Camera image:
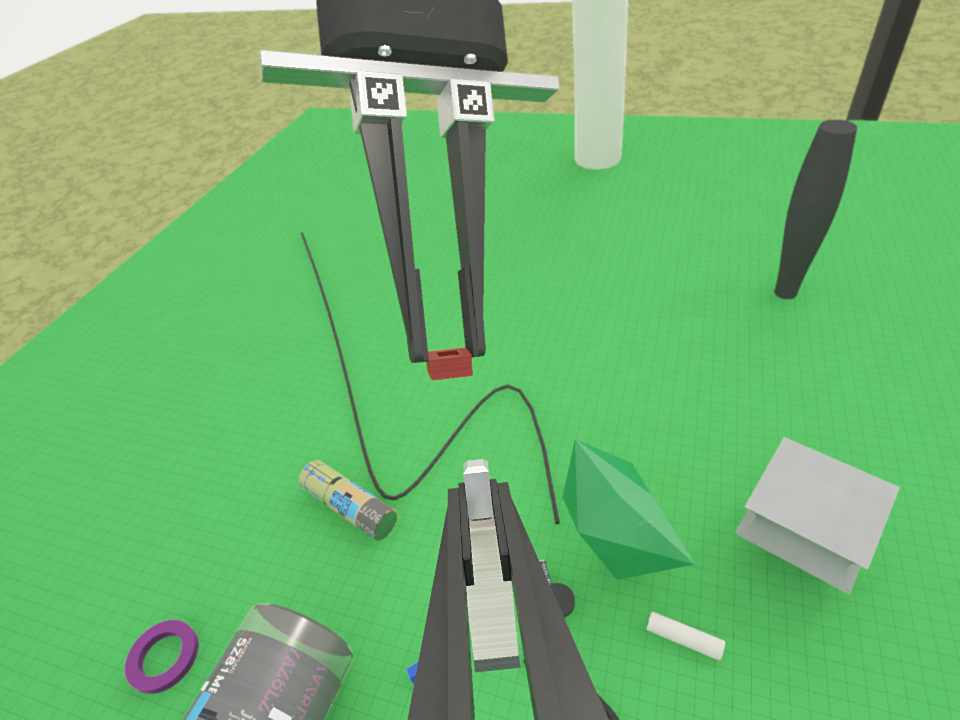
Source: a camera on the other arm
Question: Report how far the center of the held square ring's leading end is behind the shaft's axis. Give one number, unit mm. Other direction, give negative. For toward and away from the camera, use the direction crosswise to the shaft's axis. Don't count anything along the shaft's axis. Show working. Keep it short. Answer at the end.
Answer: Leading end at (449, 373), shaft at (475, 463)
Gap along the axis ≈ 11.3 mm
Pushed straight on, it lands at (452, 400)
Its miss has a component of 63.9 px away from the viewer
Scale that way ≈ 0.99 px/mm
Offset = 63.9 / 0.99 = 64.5 mm
=> 64.5

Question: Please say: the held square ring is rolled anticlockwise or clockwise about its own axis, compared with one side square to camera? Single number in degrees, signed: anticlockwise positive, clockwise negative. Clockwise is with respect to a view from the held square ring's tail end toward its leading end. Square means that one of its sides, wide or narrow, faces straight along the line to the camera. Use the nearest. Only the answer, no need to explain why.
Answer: 7

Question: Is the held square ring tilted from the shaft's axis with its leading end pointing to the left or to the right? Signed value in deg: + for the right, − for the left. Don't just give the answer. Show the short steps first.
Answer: Leading end at (449, 373)
10 mm back along its center line: (447, 349)
If it were straight, that would be at (446, 349)
The difference has a component of 0.8 px to the right
At about 2.51 px/mm, that's 0.8 / 2.51 = 0.3 mm
Its tail end leans asin(0.3 / 10) = 2° that way, so its leading end points to the left
=> -2

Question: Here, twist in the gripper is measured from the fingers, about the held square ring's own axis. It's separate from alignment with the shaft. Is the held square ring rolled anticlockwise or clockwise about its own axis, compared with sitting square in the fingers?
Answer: Clockwise

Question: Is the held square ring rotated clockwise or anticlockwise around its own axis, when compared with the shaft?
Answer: Anticlockwise

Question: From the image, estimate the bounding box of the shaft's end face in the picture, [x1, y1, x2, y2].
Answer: [467, 459, 483, 467]

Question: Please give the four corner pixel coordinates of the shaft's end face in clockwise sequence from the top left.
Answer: (467, 460), (482, 459), (483, 465), (467, 467)

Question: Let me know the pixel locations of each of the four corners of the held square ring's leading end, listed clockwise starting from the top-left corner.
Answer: (426, 371), (466, 366), (473, 376), (431, 381)

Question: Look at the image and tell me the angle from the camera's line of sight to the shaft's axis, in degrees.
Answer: 66 degrees

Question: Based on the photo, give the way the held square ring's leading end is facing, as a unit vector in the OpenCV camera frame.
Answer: [0.07, 0.97, 0.23]

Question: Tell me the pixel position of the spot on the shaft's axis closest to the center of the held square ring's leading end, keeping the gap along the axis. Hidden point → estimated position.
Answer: (471, 428)
